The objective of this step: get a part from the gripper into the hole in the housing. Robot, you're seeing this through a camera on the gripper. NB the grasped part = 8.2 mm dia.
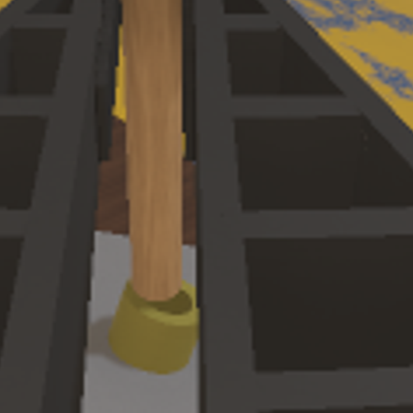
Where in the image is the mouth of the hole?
(167, 297)
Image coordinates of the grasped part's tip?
(156, 283)
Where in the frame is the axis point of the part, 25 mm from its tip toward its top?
(154, 168)
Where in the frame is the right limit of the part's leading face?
(180, 287)
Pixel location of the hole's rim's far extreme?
(171, 284)
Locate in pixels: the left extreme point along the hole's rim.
(141, 288)
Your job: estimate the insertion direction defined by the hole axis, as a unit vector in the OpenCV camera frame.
[-0.29, 0.92, 0.26]
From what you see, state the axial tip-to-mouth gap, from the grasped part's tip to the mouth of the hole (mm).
2.6
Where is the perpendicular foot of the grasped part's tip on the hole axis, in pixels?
(171, 285)
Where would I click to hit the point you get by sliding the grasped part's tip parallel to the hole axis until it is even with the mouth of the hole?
(152, 295)
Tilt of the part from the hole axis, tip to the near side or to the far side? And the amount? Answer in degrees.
15.9° to the far side
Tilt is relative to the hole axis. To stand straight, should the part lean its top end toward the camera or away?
away
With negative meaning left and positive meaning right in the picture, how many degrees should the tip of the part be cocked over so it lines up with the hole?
-14.1°
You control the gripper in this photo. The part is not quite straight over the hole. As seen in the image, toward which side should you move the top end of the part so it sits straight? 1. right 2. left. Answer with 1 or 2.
1
